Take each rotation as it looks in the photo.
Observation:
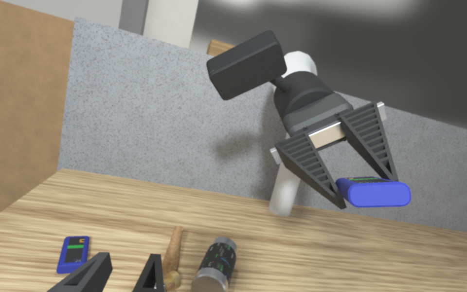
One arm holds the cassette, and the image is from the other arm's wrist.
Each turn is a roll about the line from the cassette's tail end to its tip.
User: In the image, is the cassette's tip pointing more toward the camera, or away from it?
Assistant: toward
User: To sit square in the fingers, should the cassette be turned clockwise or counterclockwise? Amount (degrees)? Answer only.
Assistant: counterclockwise, 19 degrees
